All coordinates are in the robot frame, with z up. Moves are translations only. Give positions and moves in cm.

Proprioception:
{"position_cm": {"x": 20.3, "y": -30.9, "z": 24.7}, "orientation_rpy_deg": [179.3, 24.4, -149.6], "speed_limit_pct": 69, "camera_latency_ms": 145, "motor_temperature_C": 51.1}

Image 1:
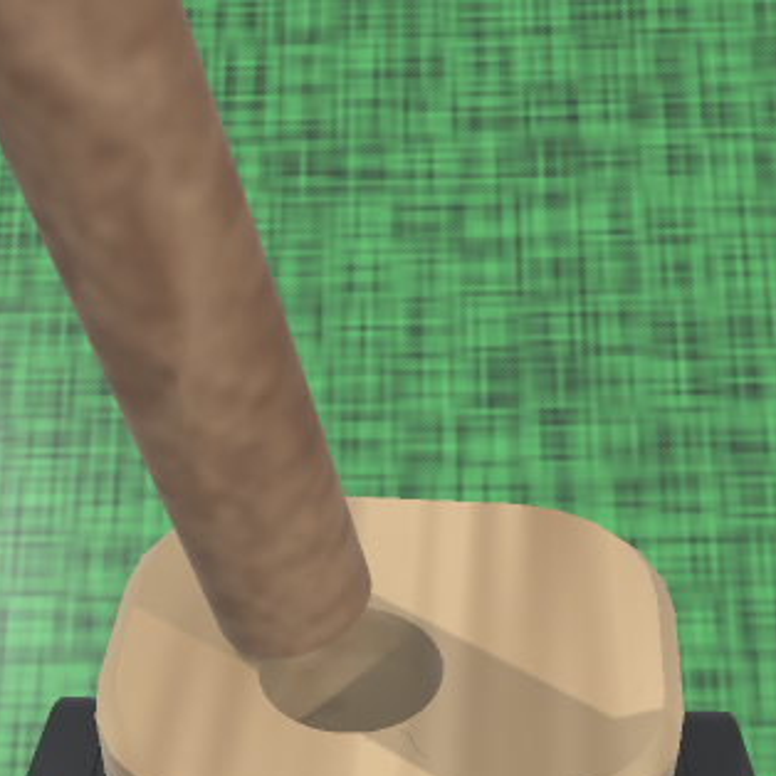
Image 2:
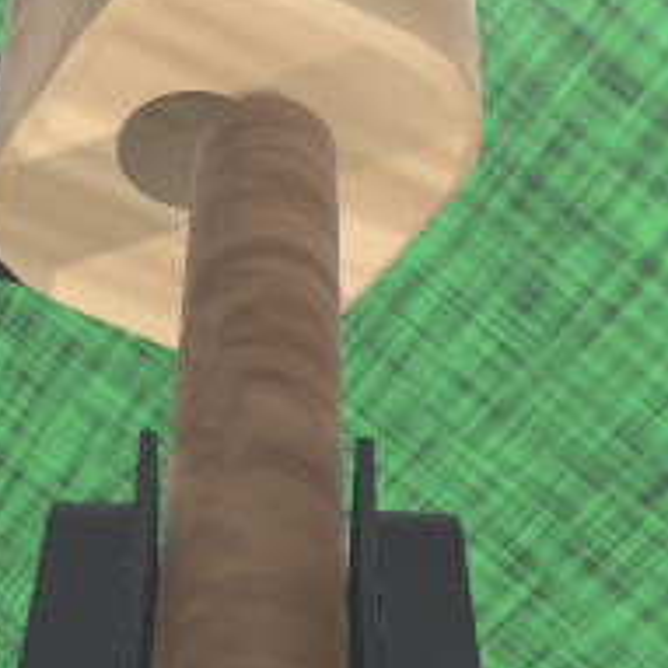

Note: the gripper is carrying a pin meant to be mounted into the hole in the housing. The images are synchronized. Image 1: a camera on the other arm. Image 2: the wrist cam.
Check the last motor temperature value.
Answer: 51.1 C

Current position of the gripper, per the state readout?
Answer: {"x": 20.3, "y": -30.9, "z": 24.7}
